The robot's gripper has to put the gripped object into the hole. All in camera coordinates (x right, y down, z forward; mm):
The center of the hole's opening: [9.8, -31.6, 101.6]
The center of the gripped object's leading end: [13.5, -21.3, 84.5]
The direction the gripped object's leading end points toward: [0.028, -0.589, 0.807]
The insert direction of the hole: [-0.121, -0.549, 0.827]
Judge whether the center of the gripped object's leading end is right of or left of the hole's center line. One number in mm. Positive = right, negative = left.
1.3

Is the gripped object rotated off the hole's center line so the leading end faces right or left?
Right

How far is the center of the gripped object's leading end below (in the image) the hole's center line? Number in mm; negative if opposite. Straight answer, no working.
-0.9

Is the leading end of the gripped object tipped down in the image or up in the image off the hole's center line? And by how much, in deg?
Up, 3°
